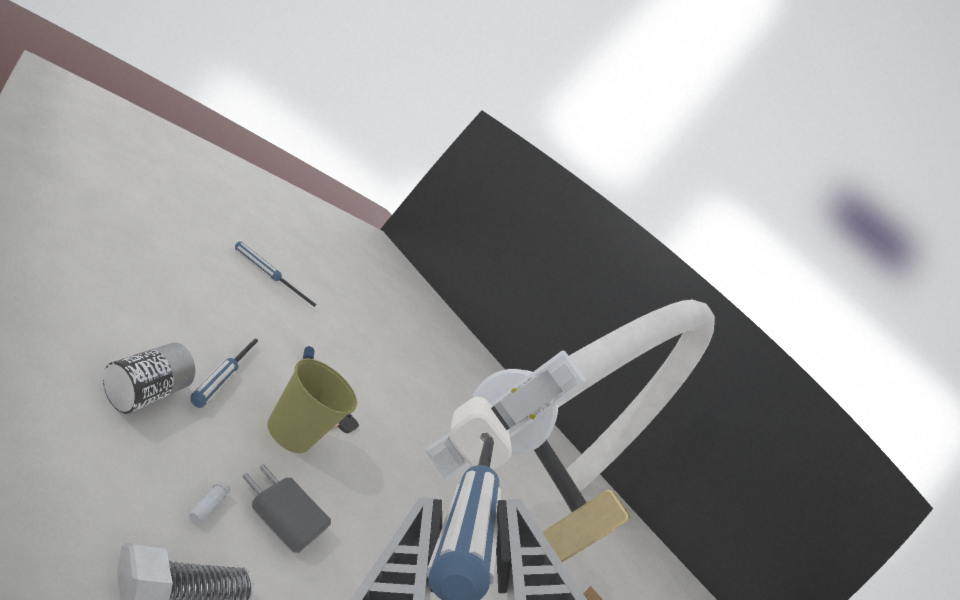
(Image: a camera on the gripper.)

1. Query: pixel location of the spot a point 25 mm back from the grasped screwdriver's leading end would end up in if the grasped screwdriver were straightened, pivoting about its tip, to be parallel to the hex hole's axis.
(490, 463)
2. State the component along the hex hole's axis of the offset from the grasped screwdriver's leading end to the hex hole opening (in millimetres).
12.6
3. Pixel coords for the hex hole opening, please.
(485, 437)
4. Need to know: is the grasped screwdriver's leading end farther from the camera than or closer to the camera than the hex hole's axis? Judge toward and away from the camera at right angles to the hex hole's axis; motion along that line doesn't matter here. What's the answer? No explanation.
closer
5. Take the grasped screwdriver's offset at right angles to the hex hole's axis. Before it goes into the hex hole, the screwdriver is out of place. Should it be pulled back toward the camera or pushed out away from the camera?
Pushed out
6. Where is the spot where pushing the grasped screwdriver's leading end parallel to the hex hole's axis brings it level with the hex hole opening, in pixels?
(488, 431)
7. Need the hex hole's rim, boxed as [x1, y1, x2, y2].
[479, 433, 490, 442]
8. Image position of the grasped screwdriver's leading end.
(489, 440)
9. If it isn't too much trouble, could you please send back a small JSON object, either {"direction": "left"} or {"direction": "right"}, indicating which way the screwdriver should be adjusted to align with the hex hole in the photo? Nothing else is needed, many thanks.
{"direction": "left"}
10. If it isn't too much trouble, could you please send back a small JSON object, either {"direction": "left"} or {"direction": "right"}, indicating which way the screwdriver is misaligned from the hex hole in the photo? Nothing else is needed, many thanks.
{"direction": "right"}
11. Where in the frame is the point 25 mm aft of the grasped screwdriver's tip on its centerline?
(486, 456)
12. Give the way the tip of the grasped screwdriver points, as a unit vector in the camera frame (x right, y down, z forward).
[0.07, 0.04, 1.00]
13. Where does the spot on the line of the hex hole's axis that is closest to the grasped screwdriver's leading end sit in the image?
(485, 447)
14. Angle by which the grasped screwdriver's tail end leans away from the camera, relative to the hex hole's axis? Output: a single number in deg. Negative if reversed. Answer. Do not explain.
-7.8
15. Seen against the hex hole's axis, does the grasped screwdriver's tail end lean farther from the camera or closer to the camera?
closer
